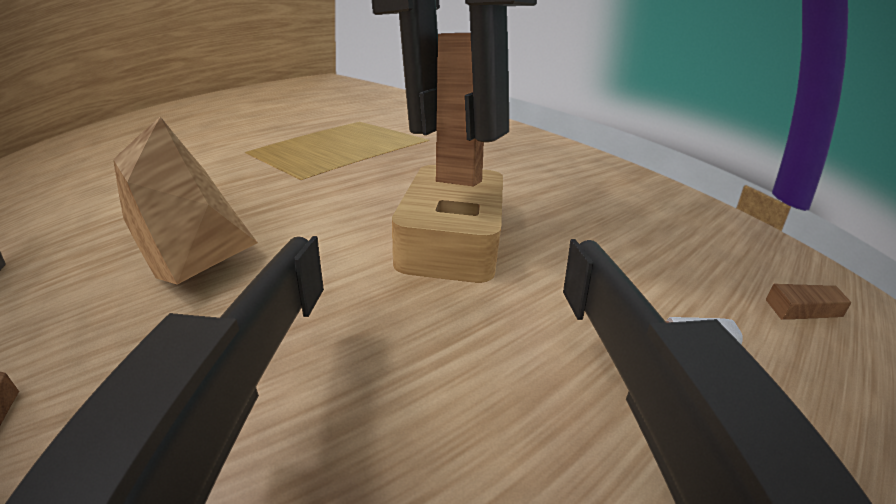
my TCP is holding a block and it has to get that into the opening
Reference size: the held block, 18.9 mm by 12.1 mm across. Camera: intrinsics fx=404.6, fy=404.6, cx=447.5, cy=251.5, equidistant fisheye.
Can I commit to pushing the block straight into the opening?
Not yet. Tilt the block's upper end 8.6° towards the camera, pivoting on its tip. Twist it 16.4° counterclockwise, as seen from its upper end. Shift the block 5.7 mm away from the camera. Then push it straight in.
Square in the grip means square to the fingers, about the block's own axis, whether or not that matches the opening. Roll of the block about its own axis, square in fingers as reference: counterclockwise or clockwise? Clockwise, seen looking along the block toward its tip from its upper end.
counterclockwise
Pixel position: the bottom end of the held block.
(459, 181)
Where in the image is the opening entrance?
(458, 207)
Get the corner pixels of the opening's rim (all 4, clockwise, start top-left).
(439, 199), (480, 203), (478, 216), (434, 211)
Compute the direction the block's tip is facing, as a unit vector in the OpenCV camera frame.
[-0.02, 0.92, 0.39]
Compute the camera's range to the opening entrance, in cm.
19.8 cm
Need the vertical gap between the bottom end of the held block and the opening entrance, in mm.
16.2 mm
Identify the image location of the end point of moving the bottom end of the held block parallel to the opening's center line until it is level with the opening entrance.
(457, 212)
